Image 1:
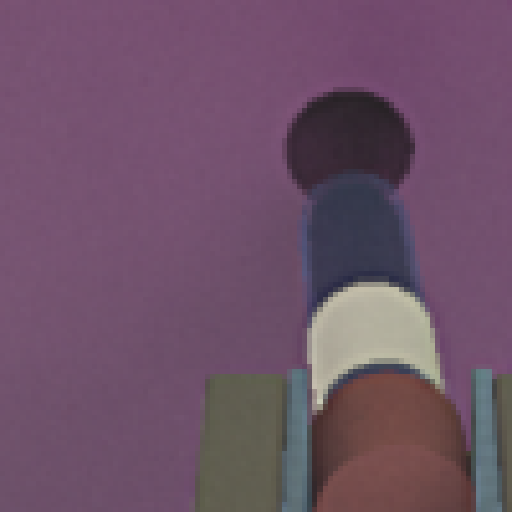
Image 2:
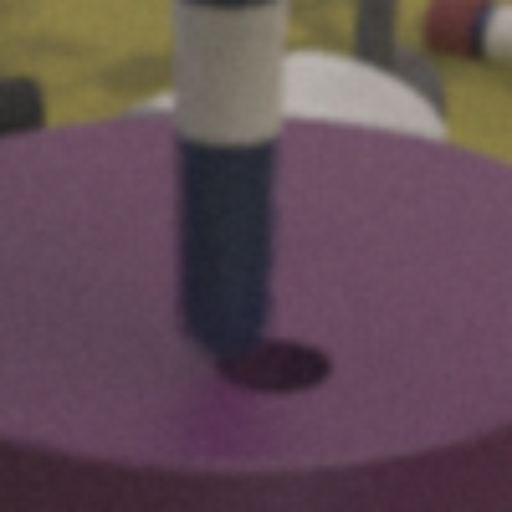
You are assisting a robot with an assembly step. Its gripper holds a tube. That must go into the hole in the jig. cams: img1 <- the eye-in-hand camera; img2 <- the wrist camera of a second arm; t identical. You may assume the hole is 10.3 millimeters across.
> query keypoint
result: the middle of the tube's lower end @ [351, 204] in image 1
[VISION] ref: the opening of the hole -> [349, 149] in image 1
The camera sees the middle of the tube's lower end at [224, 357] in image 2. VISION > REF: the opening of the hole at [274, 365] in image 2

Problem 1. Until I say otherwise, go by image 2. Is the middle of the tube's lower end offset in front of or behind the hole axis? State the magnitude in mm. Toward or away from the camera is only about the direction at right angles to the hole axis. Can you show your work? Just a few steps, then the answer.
Image 2: tip at [224, 357], hole at [274, 365]
Image 1: tip at [351, 204], hole at [349, 149]
Let g be the gap along the axis, d the offset away from image 2's camera, and s the offset to the right in image 2
s ≈ -4.3 mm
In image 2 it looks 0.6 mm out along the axis: 0.88 g + 0.47 d + 0.01 s = 0.6
In image 1 it looks -0.1 mm across the axis (right is positive): -1.0 d + 0.09 s = -0.1
Solving: g = 0.9 mm, d = -0.3 mm
=> in front, 0.3 mm
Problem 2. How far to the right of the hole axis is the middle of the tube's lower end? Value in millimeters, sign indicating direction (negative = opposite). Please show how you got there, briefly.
Tip at [224, 357], hole at [274, 365]
Gap along the axis ≈ 0.8 mm
Pushed straight in, it lands at [224, 365]
Its miss has a component of 49.4 px to the left
Scale that way ≈ 11.5 px/mm
Offset = 49.4 / 11.5 = 4.3 mm
=> -4.3
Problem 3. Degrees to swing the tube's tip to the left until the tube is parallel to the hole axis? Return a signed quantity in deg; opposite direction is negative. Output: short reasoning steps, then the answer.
Tip at [224, 357]
30 mm back along its center line: [229, 23]
If it were straight, that would be at [229, 19]
The difference has a component of 0.3 px to the right
At about 12.76 px/mm, that's 0.3 / 12.76 = 0.0 mm
Its tail end leans asin(0.0 / 30) = 0° that way
=> 0
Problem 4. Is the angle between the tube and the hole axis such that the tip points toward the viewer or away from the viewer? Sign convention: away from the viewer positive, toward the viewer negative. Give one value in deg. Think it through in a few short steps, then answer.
If it were straight, the tube would be seen about 62° from end-on
It's seen about 60° from end-on
Its tail end leans 62 - 60 = 2° toward the viewer, so its tip points away from the viewer
=> 2
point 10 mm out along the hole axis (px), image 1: [352, 205]
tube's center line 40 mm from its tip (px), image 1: [391, 481]
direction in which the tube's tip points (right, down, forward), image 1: [-0.05, -0.21, 0.98]
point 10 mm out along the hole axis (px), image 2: [277, 260]
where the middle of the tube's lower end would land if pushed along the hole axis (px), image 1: [350, 199]
